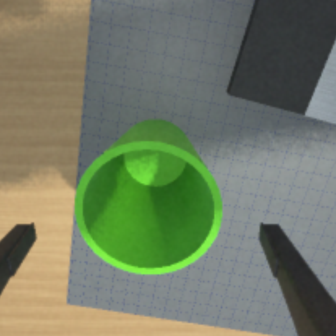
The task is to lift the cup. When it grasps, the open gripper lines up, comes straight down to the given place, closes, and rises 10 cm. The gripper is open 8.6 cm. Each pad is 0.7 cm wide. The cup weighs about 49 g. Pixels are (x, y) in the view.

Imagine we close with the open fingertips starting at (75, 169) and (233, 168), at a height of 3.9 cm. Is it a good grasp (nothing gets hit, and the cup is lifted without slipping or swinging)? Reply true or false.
true
